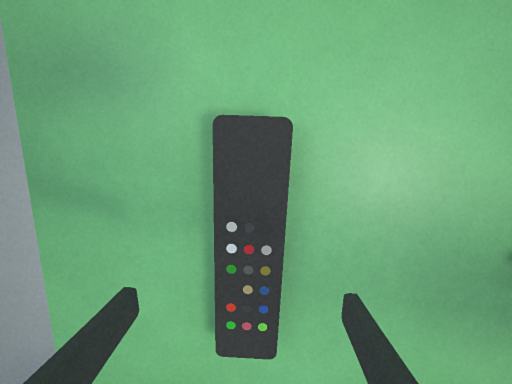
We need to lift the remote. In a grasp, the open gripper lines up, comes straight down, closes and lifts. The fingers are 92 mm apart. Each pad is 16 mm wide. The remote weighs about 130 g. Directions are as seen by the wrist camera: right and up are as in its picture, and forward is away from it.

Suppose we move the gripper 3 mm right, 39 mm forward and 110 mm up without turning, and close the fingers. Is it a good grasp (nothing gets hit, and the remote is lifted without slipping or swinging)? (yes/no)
no
